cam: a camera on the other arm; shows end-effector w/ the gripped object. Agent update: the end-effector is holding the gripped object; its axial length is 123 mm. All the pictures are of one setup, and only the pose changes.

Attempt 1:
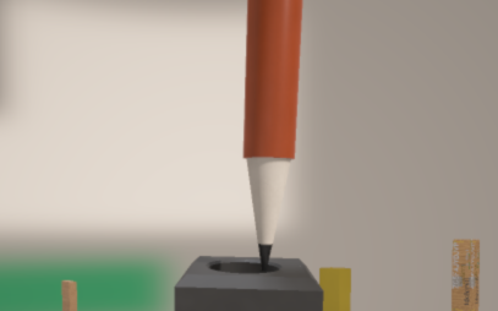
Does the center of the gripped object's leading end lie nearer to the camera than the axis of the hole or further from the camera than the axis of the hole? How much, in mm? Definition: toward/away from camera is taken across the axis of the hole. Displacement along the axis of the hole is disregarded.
nearer, 5.8 mm

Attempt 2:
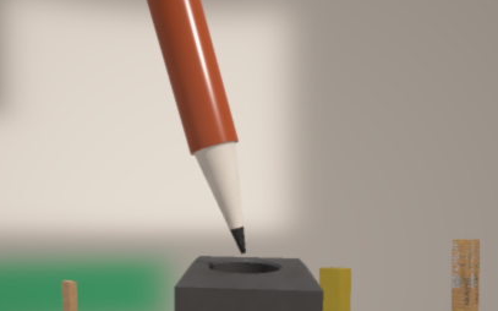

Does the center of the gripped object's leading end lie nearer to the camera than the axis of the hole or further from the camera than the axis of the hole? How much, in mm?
nearer, 3.4 mm

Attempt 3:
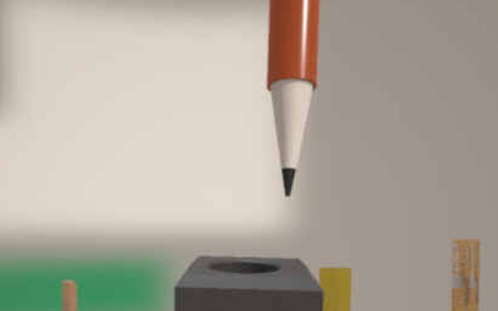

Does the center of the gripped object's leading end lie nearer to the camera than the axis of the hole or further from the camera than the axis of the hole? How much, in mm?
nearer, 0.7 mm

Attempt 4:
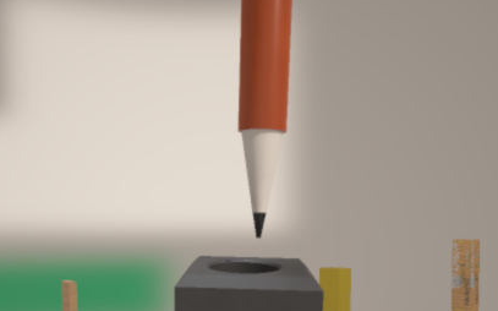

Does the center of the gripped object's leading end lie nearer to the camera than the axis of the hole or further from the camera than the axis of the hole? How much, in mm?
further, 2.0 mm

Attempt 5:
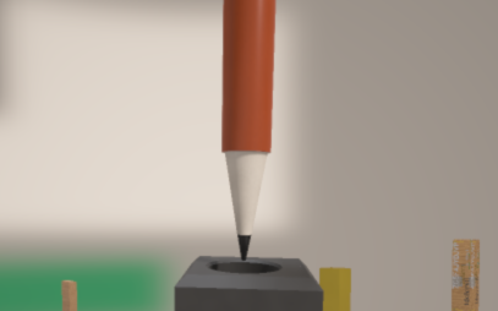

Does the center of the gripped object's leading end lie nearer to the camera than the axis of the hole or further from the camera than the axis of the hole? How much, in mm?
nearer, 1.8 mm

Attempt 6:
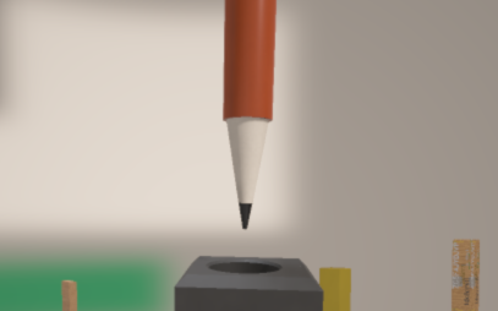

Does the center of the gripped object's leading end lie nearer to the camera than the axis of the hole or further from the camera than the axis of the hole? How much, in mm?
0.0 mm

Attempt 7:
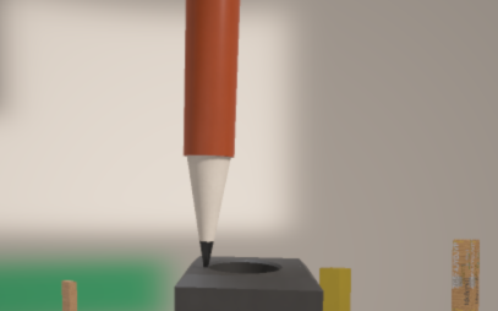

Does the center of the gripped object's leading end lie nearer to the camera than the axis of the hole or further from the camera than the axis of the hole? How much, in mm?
nearer, 5.1 mm

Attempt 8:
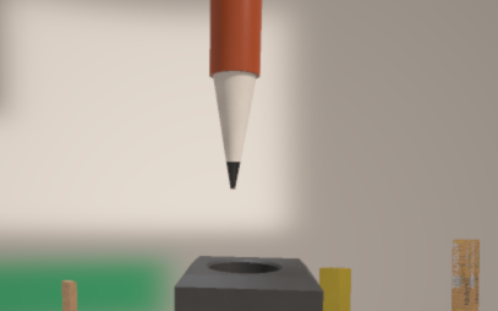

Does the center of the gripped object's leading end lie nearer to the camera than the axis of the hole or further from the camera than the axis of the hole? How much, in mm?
0.0 mm
